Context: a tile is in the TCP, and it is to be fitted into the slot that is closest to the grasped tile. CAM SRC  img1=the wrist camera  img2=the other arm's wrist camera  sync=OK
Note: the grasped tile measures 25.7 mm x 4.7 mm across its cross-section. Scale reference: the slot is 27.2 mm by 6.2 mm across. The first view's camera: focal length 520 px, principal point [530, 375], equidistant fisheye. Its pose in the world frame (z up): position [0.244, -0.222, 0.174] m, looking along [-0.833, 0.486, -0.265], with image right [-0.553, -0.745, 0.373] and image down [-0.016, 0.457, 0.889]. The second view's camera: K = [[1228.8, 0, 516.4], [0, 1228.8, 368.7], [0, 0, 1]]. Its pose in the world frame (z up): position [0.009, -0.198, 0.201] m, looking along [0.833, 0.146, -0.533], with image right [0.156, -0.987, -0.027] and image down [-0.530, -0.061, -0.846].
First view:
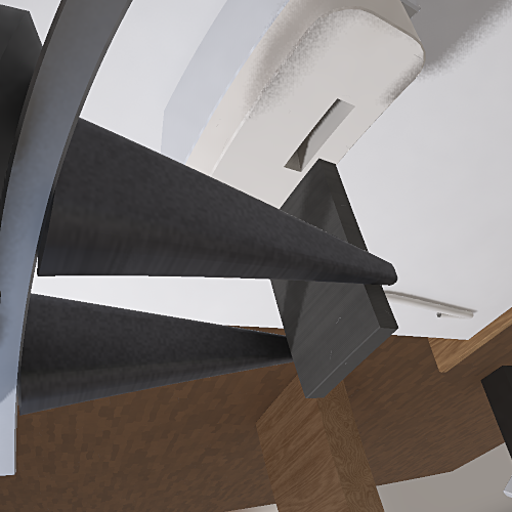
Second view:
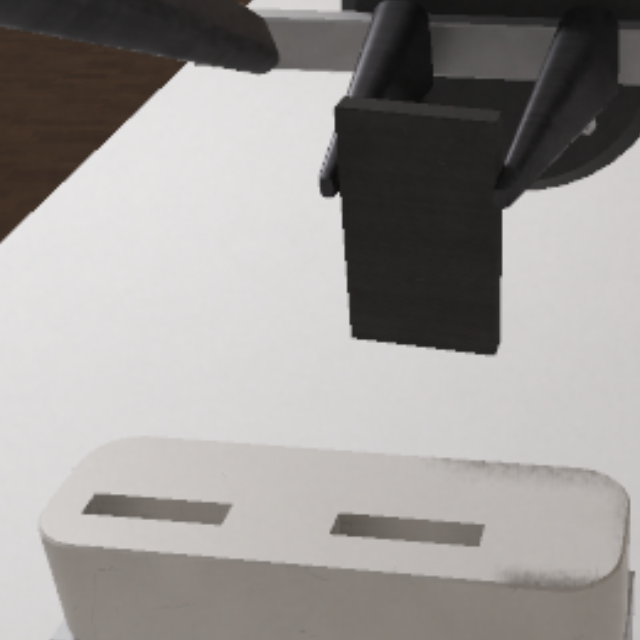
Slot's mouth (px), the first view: [317, 137]
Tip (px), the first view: [295, 200]
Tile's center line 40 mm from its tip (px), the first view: [343, 351]
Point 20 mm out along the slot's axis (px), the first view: [329, 187]
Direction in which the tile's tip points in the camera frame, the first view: [-0.44, -0.87, 0.25]
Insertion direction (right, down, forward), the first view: [-0.37, -0.89, 0.27]
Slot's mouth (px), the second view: [407, 529]
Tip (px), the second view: [426, 340]
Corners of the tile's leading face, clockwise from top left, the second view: [359, 324], [500, 342], [495, 357], [351, 339]
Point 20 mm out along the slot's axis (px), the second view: [398, 438]
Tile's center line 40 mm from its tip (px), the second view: [418, 127]
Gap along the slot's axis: 31 mm
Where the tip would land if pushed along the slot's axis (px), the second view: [437, 483]
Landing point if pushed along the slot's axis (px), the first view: [281, 115]
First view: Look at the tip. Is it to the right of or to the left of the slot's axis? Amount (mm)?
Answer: Left, 9 mm
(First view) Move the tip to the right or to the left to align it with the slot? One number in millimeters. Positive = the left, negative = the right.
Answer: -9
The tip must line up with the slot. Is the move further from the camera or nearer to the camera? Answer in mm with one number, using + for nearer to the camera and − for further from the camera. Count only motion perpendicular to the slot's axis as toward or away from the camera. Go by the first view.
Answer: -11
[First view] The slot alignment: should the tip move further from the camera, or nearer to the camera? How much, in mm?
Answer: Further, 11 mm
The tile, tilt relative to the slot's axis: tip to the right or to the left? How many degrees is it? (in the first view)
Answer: Left, 4°
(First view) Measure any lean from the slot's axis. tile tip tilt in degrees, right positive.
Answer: -4
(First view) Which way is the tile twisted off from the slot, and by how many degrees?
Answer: Clockwise, 2°
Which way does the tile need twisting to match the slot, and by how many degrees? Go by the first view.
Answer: Counterclockwise, 2°
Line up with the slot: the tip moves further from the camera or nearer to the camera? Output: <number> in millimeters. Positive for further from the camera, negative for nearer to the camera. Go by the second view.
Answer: -13
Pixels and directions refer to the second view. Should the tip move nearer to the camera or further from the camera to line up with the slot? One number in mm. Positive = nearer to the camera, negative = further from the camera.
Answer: +13
